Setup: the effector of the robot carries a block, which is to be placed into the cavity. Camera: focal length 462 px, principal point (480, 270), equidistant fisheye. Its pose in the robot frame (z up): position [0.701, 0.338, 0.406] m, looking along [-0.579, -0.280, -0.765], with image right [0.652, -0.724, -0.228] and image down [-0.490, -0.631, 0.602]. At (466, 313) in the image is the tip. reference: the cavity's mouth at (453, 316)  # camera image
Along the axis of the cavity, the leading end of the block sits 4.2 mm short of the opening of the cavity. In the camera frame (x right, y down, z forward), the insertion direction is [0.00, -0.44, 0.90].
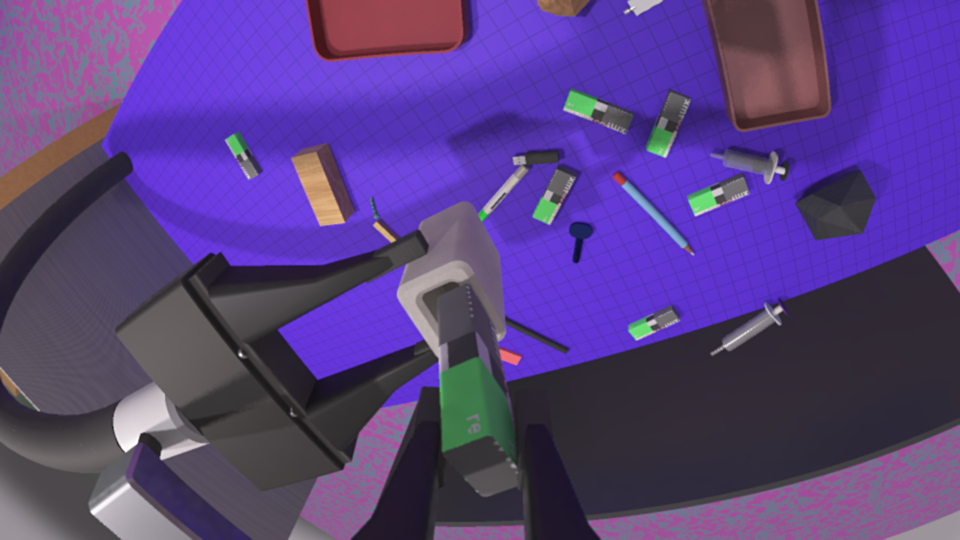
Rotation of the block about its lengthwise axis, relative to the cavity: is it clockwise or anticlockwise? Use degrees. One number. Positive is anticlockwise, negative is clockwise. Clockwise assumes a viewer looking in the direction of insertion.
-0.8
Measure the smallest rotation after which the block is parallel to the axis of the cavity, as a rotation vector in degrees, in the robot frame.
[-5, -2, 2]
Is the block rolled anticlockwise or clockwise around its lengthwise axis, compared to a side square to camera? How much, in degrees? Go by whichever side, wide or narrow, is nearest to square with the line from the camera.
20.9° anticlockwise
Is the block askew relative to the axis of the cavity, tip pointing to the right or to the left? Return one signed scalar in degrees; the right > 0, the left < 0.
-5.7
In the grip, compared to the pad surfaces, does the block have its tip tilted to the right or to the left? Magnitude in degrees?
6.9° left
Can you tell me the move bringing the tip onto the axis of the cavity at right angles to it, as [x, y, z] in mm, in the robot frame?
[-5.5, 0.6, 1.7]
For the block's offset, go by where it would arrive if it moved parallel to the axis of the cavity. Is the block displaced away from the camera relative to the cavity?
No
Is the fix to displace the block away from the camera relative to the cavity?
Yes
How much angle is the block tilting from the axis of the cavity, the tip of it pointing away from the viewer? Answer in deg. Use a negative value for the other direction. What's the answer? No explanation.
-1.4
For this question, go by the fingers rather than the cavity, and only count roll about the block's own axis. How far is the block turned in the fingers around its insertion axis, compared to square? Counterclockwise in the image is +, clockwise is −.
26.9°
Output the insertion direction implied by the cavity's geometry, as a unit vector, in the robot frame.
[-0.30, 0.03, -0.95]
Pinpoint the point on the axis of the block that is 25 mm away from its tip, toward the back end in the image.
(473, 365)
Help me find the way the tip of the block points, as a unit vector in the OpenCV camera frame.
[-0.09, -0.47, 0.88]
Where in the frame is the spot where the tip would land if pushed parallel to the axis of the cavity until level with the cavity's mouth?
(467, 306)
